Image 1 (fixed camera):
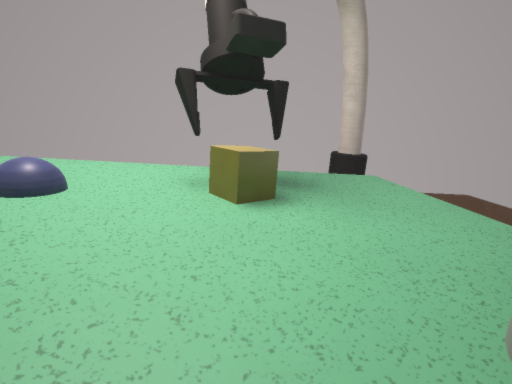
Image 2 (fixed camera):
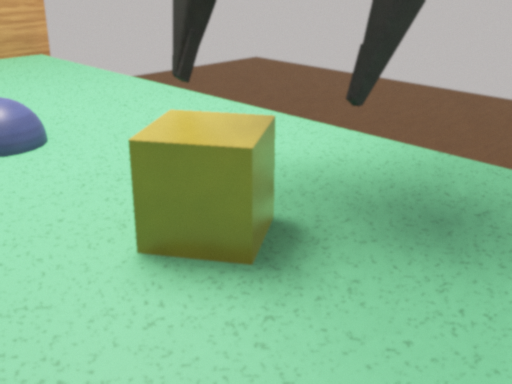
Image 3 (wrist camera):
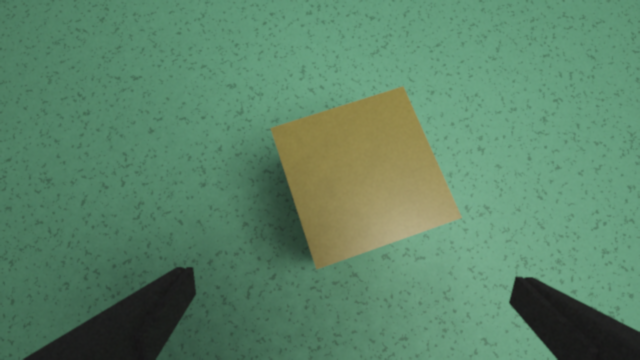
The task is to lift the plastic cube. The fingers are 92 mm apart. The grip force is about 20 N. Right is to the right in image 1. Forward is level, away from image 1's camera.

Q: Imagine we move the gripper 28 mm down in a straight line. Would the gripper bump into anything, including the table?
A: No.
